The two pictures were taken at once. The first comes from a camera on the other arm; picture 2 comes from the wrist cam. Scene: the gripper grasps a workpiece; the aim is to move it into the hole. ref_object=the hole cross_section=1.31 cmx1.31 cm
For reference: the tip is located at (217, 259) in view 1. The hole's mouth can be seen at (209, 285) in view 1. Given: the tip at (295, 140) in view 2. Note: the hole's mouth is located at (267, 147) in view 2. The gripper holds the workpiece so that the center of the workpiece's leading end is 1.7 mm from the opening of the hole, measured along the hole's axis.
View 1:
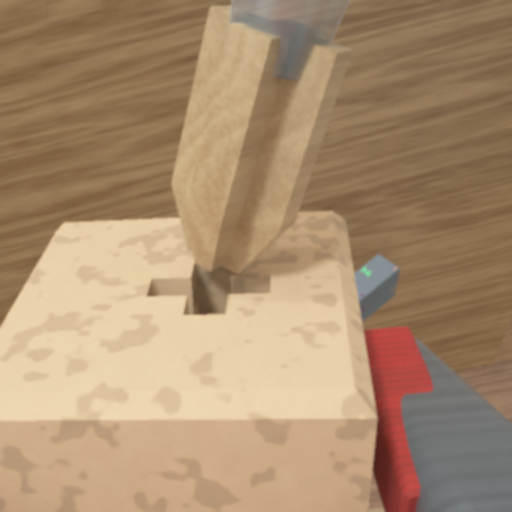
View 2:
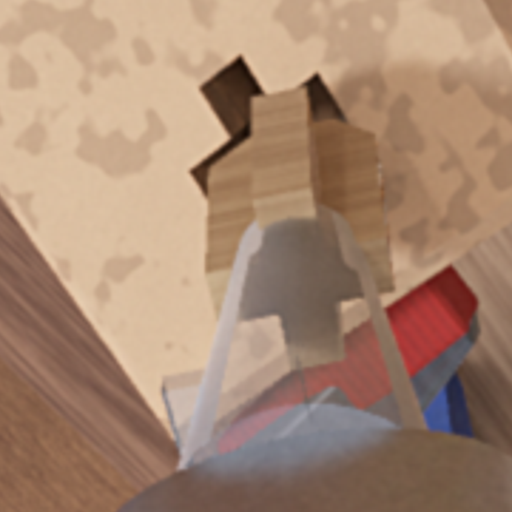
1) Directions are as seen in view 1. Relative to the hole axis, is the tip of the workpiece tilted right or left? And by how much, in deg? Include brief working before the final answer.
Tip at (217, 259)
20 mm back along its center line: (273, 57)
If it were straight, that would be at (205, 51)
The difference has a component of 66.9 px right
At about 11.04 px/mm, that's 66.9 / 11.04 = 6.1 mm
Its rear end leans asin(6.1 / 20) = 18° that way, so its tip points left
=> 18 degrees left
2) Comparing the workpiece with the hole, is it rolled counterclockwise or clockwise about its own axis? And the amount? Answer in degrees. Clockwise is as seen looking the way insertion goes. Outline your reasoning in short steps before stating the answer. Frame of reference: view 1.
Across its tip, its midline runs from (192, 247) to (242, 271)
Matched to the hole, that would run from (188, 251) to (245, 267)
So it's rolled about 25° clockwise
=> 25 degrees clockwise
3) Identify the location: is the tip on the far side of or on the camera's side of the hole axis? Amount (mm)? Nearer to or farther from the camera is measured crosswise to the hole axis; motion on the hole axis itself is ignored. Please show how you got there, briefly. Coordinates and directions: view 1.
View 1: tip at (217, 259), hole at (209, 285)
View 2: tip at (295, 140), hole at (267, 147)
Let g be the gap along the axis, d the offset away from view 1's camera, and s the offset to the right in view 1
s ≈ 1.0 mm
In view 1 it looks 2.7 mm out along the axis: 0.9 g + 0.43 d = 2.7
In view 2 it looks -2.0 mm out along the axis: 0.26 g - 0.97 d + 0.02 s = -2.0
Solving: g = 1.8 mm, d = 2.6 mm
=> 2.6 mm to the far side
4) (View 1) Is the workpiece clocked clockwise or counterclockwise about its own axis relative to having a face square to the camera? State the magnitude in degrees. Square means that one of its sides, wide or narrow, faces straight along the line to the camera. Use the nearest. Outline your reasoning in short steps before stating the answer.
Across its tip, its midline runs from (192, 247) to (242, 271)
Square to the camera, that would run from (188, 251) to (245, 267)
So it's rolled about 22° clockwise
=> 22 degrees clockwise
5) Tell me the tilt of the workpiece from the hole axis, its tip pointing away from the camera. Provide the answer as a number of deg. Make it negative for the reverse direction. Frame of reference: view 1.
1
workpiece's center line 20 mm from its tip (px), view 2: (299, 265)
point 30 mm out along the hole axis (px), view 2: (179, 233)
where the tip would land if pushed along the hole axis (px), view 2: (298, 136)
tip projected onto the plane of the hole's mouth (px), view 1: (218, 274)
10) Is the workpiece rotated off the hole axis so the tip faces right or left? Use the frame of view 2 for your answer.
left
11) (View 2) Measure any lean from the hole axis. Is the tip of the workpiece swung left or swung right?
It's swung left.
